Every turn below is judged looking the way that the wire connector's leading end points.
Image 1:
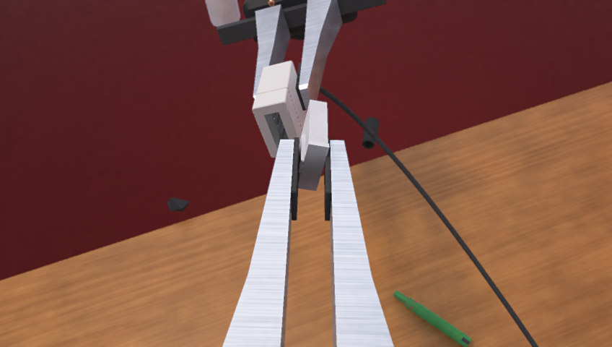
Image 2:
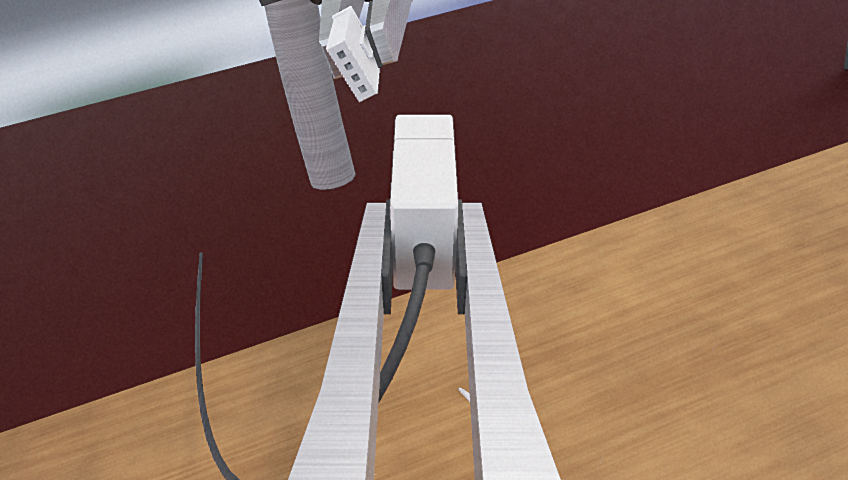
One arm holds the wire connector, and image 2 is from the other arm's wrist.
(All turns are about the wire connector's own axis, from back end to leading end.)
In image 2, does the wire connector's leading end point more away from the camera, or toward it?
Toward
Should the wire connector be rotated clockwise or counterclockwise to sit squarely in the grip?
Counterclockwise
